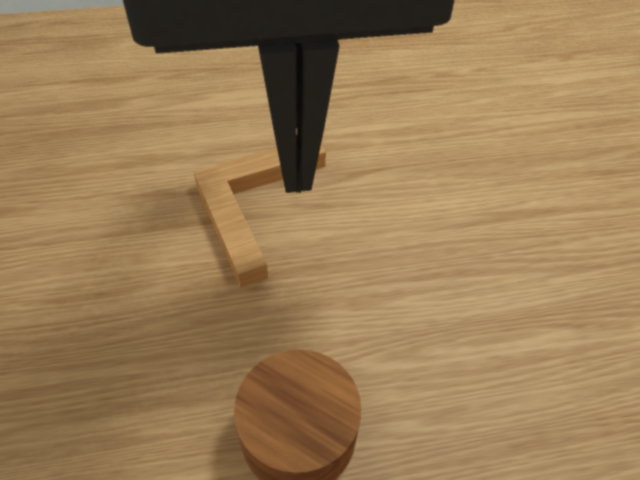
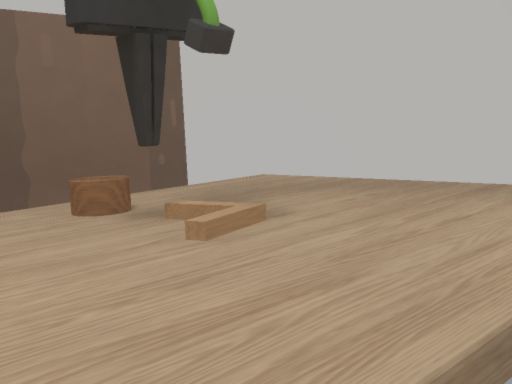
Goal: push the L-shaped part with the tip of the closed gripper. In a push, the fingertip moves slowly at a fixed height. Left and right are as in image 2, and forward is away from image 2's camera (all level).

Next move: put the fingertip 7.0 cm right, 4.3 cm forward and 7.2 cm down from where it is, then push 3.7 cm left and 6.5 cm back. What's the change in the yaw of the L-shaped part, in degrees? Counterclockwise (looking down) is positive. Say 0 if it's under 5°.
37
